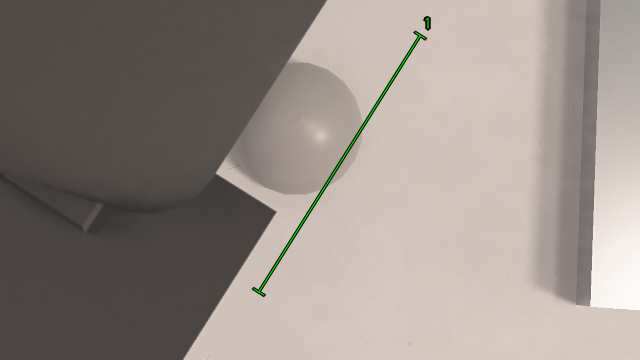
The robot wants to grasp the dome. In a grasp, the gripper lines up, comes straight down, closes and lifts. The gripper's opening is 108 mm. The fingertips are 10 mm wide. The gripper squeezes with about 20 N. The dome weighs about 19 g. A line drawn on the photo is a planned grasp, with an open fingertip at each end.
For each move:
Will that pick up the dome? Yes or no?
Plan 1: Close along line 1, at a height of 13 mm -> No
